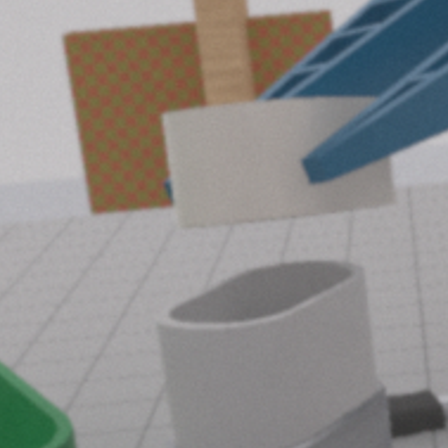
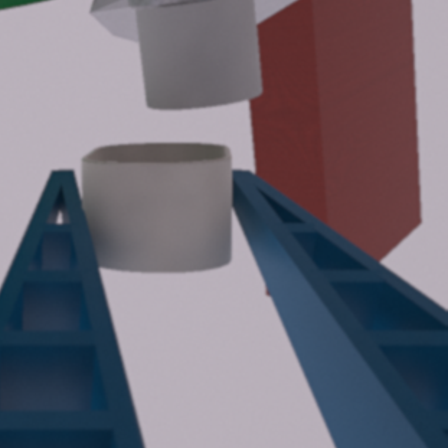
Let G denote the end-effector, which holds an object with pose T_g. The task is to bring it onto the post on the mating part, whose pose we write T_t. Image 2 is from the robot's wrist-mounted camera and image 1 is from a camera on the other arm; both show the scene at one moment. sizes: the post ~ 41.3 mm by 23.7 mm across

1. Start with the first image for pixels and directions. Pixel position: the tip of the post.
(263, 292)
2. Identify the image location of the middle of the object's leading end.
(291, 215)
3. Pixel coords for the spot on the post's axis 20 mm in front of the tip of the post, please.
(247, 170)
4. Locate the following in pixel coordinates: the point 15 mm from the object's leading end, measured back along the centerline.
(280, 130)
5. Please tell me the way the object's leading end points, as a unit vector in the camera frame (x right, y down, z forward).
[0.10, 0.99, 0.13]
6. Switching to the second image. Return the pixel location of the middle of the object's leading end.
(158, 151)
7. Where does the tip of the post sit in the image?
(204, 90)
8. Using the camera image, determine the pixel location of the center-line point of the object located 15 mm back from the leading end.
(158, 226)
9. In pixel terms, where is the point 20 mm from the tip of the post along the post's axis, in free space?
(213, 177)
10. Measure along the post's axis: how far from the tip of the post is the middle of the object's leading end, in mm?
7 mm
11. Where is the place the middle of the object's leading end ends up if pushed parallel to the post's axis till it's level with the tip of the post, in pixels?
(154, 117)
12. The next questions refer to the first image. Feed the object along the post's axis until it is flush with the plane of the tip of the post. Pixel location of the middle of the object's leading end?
(295, 253)
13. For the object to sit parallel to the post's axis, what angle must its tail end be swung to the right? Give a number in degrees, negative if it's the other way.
0
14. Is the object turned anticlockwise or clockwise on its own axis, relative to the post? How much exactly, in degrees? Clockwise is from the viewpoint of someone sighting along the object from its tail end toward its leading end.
clockwise, 2°
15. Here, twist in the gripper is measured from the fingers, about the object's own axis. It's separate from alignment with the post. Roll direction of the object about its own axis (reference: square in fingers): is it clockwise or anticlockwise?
anticlockwise
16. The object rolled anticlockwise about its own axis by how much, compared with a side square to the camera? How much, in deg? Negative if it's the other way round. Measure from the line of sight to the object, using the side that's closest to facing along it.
-34
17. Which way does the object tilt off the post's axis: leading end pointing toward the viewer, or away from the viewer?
toward
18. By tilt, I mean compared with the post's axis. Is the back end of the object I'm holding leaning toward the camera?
No.
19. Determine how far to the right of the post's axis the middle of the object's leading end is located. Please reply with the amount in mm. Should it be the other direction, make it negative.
6
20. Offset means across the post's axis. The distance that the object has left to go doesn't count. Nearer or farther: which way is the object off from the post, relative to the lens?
Farther
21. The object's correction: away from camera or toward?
Toward the camera.
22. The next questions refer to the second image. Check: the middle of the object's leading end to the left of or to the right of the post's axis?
left
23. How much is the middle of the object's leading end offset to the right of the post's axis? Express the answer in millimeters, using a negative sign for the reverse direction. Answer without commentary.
-11
